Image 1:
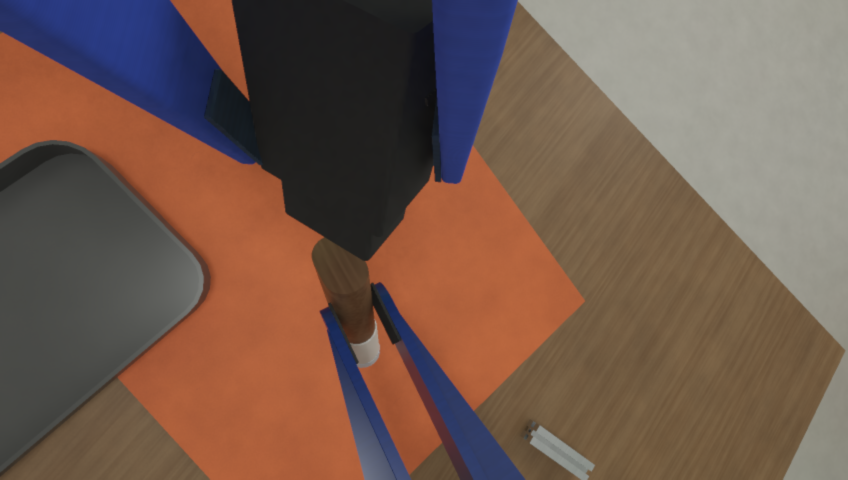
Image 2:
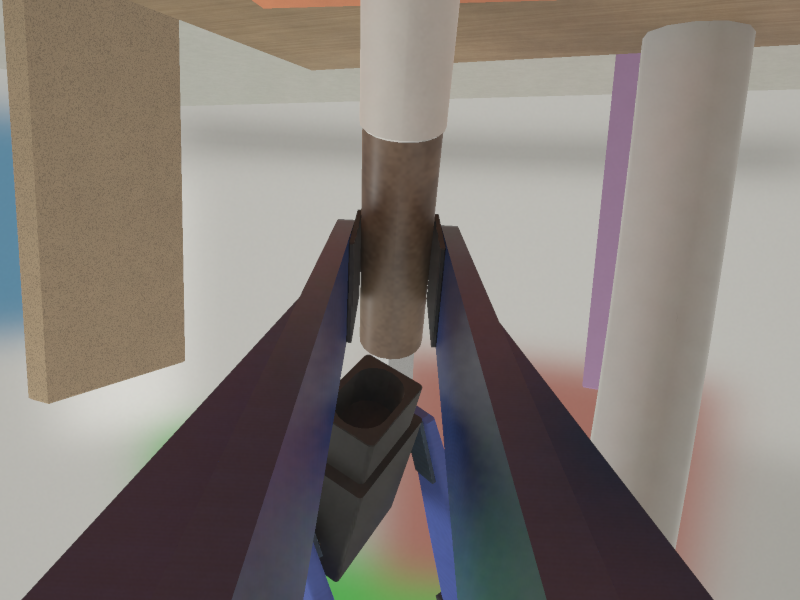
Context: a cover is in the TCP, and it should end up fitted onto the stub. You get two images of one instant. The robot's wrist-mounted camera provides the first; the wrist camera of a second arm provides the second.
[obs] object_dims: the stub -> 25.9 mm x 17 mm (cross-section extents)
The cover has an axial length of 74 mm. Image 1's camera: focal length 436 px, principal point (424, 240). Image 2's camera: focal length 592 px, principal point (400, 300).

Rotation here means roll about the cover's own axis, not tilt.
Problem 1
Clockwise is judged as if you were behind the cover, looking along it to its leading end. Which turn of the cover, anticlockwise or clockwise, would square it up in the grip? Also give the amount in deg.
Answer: Anticlockwise, 23 degrees
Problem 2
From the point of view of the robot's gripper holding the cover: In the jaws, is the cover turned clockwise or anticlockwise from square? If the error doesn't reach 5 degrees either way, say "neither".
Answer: Clockwise
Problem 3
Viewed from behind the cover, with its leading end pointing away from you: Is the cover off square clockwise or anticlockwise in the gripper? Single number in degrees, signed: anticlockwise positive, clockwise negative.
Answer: -23
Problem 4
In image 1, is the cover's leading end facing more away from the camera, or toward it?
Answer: Away
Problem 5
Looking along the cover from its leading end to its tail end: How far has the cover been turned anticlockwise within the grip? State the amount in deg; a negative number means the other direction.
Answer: 23
